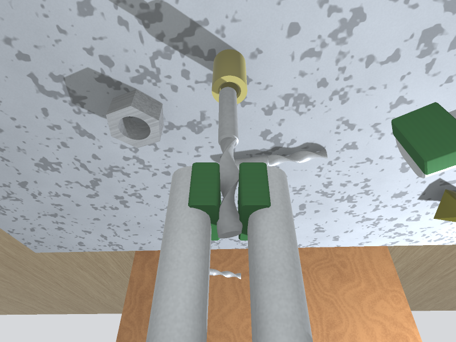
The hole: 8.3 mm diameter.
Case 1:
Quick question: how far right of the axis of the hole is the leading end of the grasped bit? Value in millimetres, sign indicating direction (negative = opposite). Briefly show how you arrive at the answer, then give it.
Leading end at [227, 93], hole at [229, 91]
Gap along the axis ≈ 1.5 mm
Pushed straight in, it lands at [227, 91]
Its miss has a component of 1.7 px left
Scale that way ≈ 2.36 px/mm
Offset = 1.7 / 2.36 = 0.7 mm
Answer: -0.7

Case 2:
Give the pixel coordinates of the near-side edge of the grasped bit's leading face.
[227, 87]

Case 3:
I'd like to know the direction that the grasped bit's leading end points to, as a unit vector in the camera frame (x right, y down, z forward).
[-0.01, -0.78, 0.63]
